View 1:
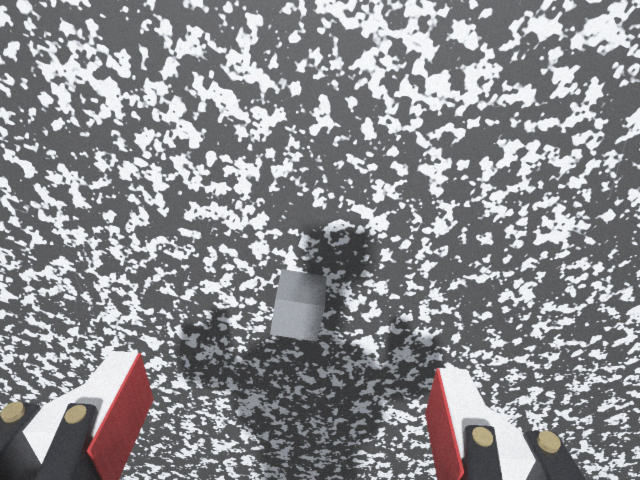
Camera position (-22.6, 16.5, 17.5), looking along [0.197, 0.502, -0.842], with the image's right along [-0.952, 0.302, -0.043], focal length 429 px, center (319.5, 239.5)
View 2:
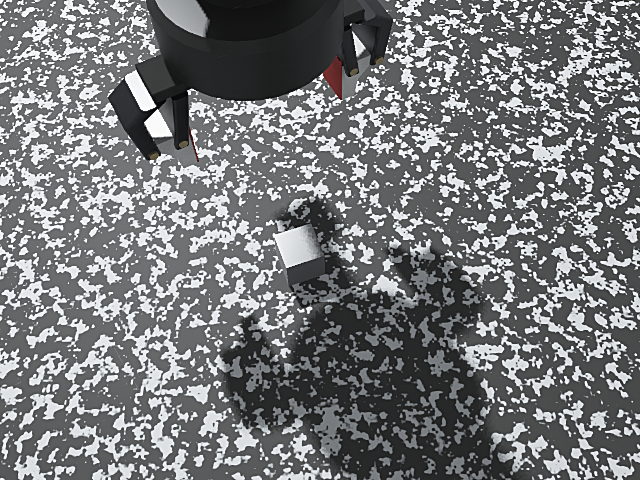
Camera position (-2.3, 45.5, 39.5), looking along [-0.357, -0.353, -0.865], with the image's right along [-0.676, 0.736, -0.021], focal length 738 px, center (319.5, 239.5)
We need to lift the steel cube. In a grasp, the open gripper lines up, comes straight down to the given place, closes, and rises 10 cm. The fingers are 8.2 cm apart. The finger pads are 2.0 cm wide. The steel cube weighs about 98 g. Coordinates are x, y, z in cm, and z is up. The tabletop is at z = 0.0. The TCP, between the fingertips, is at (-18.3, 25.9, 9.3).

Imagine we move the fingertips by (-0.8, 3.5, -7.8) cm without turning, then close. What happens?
It's held firmly, and lifts cleanly.
